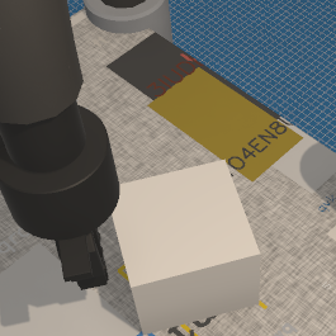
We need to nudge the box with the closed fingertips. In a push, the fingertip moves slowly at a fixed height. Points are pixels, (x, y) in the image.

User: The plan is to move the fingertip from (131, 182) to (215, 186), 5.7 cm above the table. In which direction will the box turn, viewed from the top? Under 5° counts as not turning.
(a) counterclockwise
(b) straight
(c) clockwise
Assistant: c
